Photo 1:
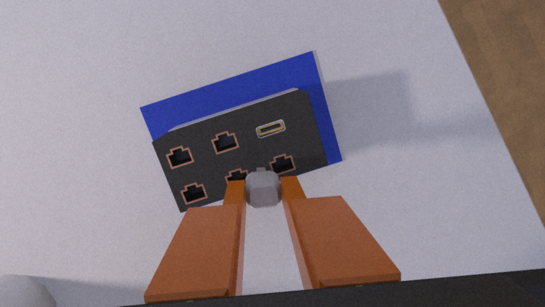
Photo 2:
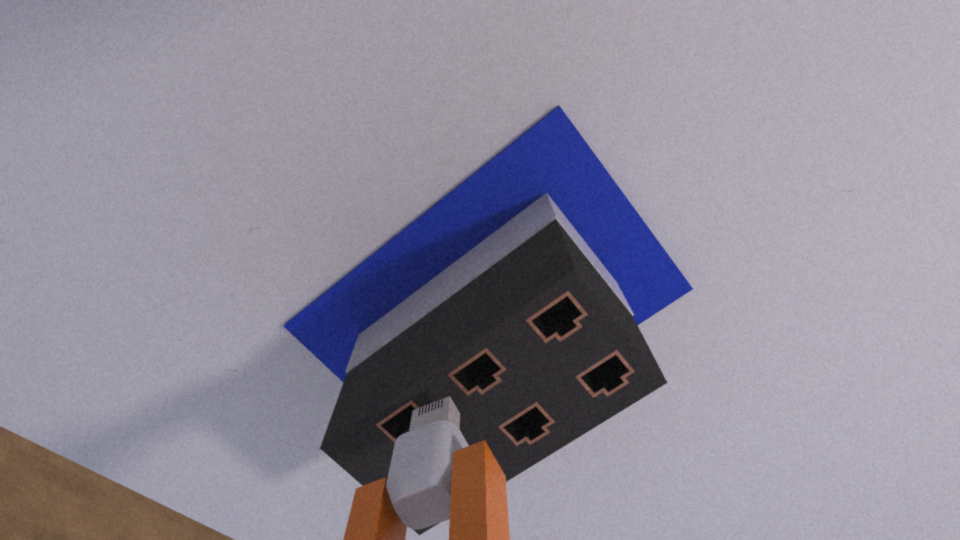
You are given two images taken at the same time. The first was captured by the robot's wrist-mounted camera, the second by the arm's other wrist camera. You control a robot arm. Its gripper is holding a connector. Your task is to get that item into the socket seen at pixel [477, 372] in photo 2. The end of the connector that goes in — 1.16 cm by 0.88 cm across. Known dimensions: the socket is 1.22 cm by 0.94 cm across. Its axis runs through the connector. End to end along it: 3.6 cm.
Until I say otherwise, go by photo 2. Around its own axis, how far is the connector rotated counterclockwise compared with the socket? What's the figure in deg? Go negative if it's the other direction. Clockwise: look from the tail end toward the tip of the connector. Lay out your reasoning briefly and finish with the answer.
Across its tip, its midline runs from x=418, y=418 to x=455, y=404
Matched to the socket, that would run from x=421, y=422 to x=452, y=400
So it's rolled about 14° clockwise
Answer: -14

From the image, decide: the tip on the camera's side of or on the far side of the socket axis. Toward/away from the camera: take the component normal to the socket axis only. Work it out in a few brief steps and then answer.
Photo 2: tip at x=436, y=411, socket at x=477, y=372
Photo 1: tip at x=261, y=176, socket at x=238, y=180
Let g be the gap along the axis, d the offset away from photo 2's camera, and s the offset to the right in photo 2
s ≈ -10.9 mm
In photo 2 it looks 11.0 mm out along the axis: 0.54 g + 0.84 d + 0.05 s = 11.0
In photo 1 it looks -3.9 mm out along the axis: 0.29 g - 0.92 d - 0.26 s = -3.9
Solving: g = 6.7 mm, d = 9.4 mm
Answer: Far side

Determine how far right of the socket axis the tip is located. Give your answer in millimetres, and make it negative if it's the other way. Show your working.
Tip at x=436, y=411, socket at x=477, y=372
Gap along the axis ≈ 6.6 mm
Pushed straight in, it lands at x=437, y=397
Its miss has a component of 37.7 px left
Scale that way ≈ 3.46 px/mm
Offset = 37.7 / 3.46 = 10.9 mm
Answer: -10.9
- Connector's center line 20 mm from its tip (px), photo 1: x=262, y=187
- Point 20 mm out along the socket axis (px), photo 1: x=236, y=190
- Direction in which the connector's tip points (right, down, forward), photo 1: [-0.06, -0.23, 0.97]
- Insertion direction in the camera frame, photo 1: [-0.05, -0.22, 0.97]
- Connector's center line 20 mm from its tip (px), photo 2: x=430, y=460
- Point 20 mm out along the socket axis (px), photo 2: x=477, y=415
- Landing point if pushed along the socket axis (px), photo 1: x=261, y=173

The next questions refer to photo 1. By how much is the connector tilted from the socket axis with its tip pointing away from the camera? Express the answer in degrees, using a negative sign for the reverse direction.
-1
